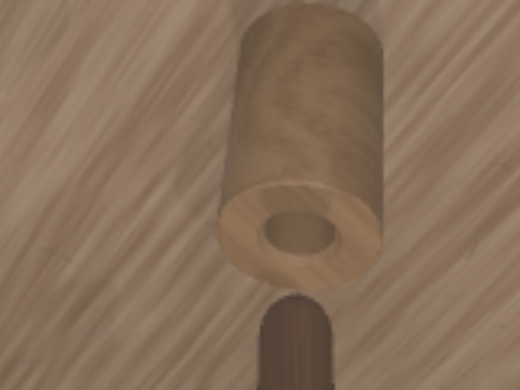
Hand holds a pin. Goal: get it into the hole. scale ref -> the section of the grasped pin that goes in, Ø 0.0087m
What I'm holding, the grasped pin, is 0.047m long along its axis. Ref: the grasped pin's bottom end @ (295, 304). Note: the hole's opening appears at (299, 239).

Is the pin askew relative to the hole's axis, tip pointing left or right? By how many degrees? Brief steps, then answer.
Tip at (295, 304)
10 mm back along its center line: (295, 381)
If it were straight, that would be at (290, 387)
The difference has a component of 5.1 px right
At about 8.79 px/mm, that's 5.1 / 8.79 = 0.6 mm
Its back end leans asin(0.6 / 10) = 3° that way, so its tip points left
Answer: left, 3 degrees
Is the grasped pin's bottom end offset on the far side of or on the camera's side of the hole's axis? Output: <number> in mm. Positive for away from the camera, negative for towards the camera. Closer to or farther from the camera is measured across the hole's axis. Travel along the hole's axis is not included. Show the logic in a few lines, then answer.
Tip at (295, 304), hole at (299, 239)
Gap along the axis ≈ 8.6 mm
Pushed straight in, it lands at (300, 240)
Its miss has a component of 0.8 px away from the camera
Scale that way ≈ 5.1 px/mm
Offset = 0.8 / 5.1 = 0.2 mm
Answer: 0.2
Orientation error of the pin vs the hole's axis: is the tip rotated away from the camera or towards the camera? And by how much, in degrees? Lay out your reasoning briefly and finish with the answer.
If it were straight, the pin would be seen about 57° from end-on
It's seen about 51° from end-on
Its back end leans 57 - 51 = 6° towards the camera, so its tip points away from the camera
Answer: away, 6 degrees
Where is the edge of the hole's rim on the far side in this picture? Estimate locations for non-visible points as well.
(297, 262)
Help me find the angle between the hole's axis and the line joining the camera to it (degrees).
55 degrees
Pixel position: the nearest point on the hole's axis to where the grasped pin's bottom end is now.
(295, 303)
